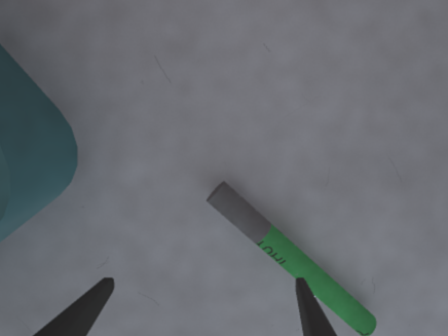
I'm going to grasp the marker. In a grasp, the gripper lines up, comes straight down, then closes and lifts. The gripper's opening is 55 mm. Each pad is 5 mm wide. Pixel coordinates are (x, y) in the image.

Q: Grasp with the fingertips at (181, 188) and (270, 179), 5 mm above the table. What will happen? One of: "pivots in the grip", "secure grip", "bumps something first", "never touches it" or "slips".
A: slips
